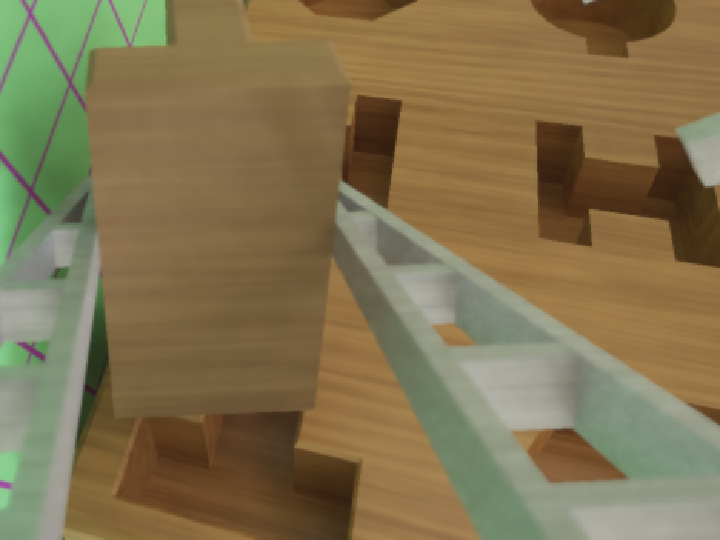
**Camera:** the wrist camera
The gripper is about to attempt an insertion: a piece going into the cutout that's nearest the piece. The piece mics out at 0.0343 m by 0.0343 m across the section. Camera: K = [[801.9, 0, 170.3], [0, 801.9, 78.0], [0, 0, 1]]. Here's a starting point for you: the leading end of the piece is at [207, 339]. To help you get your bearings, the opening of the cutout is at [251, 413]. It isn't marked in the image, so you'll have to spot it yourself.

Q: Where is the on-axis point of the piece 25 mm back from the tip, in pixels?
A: [207, 241]

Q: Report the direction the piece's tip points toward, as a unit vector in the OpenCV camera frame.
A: [0.02, 0.85, 0.52]

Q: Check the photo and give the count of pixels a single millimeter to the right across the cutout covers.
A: 5.5

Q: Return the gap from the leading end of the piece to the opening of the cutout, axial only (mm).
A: 5.0

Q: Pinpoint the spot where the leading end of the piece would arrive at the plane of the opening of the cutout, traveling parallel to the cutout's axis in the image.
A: [209, 352]

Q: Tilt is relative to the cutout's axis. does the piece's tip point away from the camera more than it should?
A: no

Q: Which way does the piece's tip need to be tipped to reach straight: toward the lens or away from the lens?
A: Away from the lens, by 10.4°.

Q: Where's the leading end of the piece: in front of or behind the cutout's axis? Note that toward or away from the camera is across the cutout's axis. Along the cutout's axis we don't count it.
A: behind

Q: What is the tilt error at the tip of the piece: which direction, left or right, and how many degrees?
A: Left, 5.4°

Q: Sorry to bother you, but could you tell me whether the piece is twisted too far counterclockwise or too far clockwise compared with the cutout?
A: Counterclockwise

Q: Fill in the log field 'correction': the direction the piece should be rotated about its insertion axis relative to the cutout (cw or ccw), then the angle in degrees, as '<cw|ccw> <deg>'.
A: cw 19.7

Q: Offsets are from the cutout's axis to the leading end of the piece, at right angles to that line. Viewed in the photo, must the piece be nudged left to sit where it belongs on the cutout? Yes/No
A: No

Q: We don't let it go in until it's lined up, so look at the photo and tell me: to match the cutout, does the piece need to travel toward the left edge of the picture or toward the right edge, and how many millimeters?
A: Toward the right edge, 6.4 mm
